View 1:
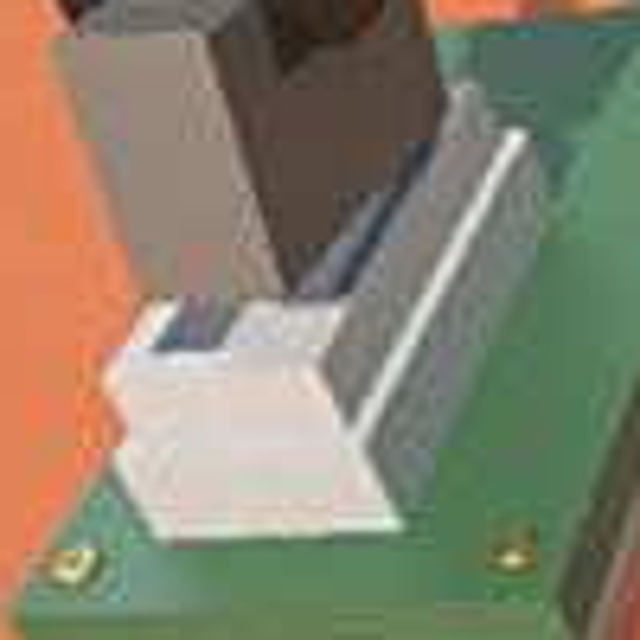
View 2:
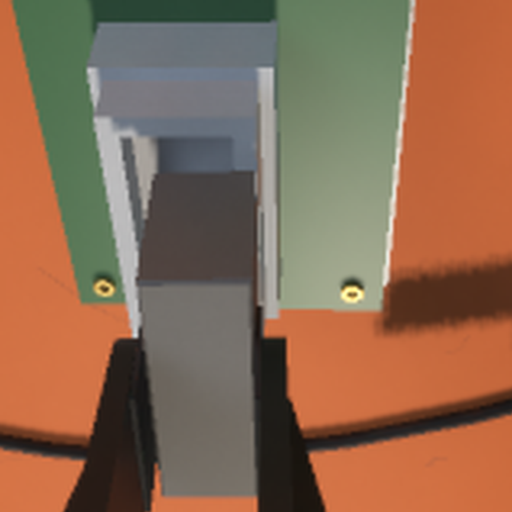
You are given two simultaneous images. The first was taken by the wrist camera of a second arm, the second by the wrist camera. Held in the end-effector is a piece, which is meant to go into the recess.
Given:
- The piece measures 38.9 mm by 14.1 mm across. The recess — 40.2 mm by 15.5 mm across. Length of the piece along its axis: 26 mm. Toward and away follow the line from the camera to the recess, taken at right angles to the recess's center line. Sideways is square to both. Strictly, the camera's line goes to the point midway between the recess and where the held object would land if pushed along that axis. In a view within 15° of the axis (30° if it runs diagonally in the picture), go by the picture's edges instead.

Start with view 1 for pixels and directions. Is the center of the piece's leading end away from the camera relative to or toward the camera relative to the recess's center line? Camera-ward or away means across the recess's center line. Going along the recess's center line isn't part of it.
Toward

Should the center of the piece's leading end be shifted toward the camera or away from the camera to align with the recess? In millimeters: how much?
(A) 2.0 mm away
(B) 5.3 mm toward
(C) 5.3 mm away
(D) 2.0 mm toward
C

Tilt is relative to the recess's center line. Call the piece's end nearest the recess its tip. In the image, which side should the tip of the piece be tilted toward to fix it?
Right

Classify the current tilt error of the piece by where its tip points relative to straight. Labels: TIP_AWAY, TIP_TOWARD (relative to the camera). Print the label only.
TIP_TOWARD

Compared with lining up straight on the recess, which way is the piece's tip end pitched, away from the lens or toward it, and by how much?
Toward the lens, 6°
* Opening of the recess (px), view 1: (306, 217)
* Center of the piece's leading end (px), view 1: (310, 201)
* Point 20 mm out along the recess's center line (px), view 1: (225, 50)
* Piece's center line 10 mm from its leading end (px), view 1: (282, 108)
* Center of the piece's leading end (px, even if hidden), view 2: (211, 283)
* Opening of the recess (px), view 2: (187, 244)
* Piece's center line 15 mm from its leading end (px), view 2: (206, 348)
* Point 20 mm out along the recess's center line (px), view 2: (171, 345)
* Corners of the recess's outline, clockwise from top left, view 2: (119, 136), (232, 136), (243, 334), (150, 331)
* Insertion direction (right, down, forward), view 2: [0.10, -0.78, 0.62]
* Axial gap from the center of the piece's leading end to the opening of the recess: 4.5 mm
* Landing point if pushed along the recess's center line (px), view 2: (214, 262)
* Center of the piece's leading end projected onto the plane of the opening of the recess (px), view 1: (327, 237)

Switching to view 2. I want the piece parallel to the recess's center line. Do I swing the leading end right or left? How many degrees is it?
1° right

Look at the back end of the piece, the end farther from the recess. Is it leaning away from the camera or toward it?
Toward it

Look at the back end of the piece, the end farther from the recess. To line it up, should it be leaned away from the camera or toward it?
Away
